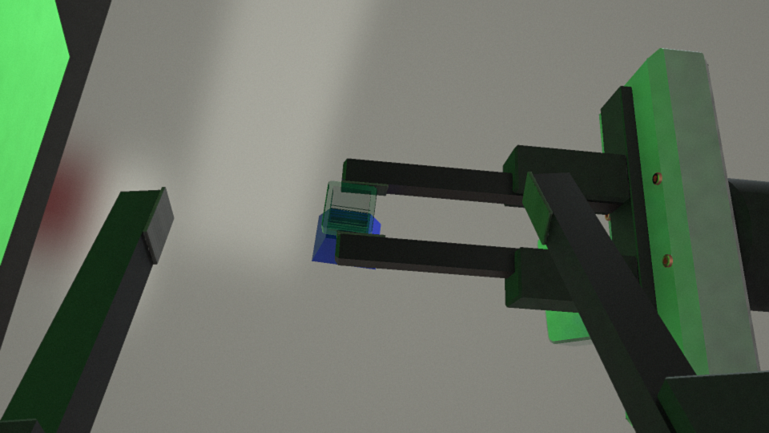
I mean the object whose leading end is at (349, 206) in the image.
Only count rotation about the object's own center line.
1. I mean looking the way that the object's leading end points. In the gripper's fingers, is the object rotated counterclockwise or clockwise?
Counterclockwise
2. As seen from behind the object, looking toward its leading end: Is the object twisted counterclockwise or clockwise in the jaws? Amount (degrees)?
Counterclockwise, 3°
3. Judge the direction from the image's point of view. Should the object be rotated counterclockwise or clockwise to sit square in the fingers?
Counterclockwise
